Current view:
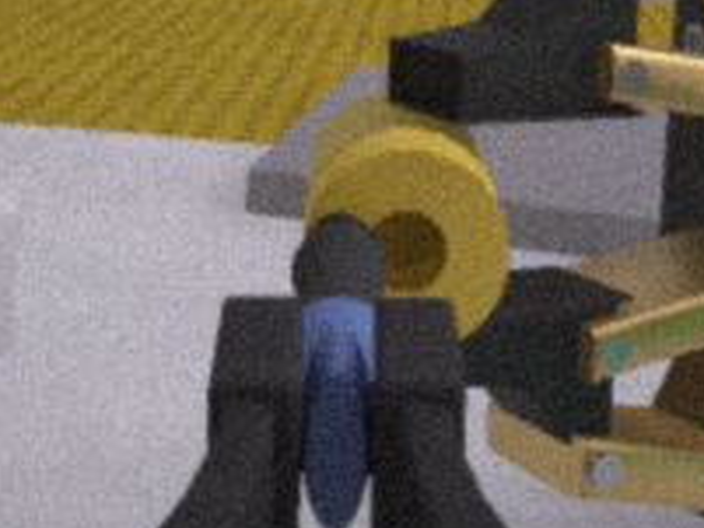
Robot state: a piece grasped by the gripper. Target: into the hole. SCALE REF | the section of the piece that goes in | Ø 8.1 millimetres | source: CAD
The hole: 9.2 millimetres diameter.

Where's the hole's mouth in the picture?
(405, 252)

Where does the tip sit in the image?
(339, 247)

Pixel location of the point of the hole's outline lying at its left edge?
(364, 254)

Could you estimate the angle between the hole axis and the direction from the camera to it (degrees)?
16

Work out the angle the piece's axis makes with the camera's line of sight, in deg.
14

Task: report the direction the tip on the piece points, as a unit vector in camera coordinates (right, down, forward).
[-0.01, -0.05, 1.00]

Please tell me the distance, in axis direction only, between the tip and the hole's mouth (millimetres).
1

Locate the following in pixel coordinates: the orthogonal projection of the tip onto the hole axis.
(406, 255)

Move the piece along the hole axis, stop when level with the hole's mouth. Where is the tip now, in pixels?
(339, 244)

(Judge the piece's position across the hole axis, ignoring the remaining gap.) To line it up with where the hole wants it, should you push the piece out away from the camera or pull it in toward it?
Push out

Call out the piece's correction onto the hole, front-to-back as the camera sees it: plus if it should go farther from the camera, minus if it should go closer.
+1 mm

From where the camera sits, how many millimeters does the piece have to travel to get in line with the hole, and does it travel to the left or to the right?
7 mm, to the right

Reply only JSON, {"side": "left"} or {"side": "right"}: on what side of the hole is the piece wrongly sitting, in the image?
{"side": "left"}

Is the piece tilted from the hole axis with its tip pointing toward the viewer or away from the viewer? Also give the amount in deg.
1° away

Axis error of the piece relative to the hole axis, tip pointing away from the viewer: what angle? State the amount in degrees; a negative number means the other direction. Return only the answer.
+1

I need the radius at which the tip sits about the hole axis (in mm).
7
